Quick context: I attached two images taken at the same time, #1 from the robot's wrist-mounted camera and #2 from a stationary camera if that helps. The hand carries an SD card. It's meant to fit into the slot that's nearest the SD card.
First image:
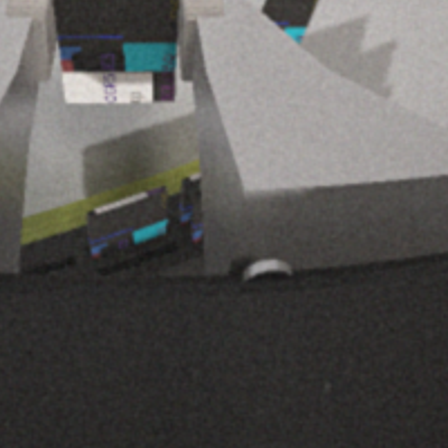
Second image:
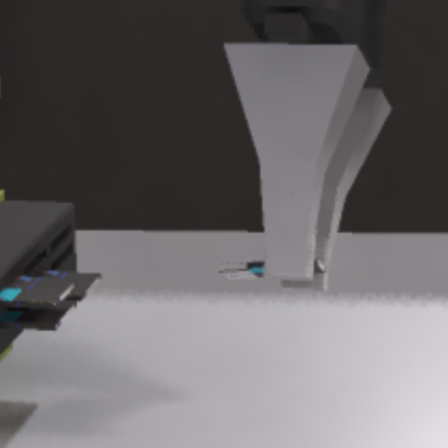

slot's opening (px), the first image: (138, 258)
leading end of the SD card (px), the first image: (120, 99)
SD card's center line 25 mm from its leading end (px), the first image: (116, 13)
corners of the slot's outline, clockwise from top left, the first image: (96, 269), (174, 240), (179, 248), (100, 277)
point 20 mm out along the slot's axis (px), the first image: (139, 217)
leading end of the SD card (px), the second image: (223, 272)
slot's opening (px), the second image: (35, 263)
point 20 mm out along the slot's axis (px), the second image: (92, 266)
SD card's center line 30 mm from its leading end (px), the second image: (314, 265)
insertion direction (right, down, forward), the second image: [-0.95, -0.08, 0.30]
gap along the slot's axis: 63.4 mm
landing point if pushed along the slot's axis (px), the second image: (39, 263)
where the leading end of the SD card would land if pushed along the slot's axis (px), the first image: (123, 260)
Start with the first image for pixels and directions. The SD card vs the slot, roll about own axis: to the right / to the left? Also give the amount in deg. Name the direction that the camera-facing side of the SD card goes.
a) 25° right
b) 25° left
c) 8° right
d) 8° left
b
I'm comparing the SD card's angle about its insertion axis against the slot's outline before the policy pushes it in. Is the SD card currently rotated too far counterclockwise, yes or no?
No.
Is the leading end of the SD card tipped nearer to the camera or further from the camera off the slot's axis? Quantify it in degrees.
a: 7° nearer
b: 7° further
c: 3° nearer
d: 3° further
b
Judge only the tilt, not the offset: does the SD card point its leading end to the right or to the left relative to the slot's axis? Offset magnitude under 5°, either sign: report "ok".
ok
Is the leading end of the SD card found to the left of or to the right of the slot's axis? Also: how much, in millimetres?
left, 4.3 mm
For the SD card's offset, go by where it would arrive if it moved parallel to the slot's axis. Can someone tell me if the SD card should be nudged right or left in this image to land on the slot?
It should be nudged right.
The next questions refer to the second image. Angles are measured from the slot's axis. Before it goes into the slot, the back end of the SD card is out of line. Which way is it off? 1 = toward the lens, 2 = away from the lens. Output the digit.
2
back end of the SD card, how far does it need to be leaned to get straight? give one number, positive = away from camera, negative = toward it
-2°
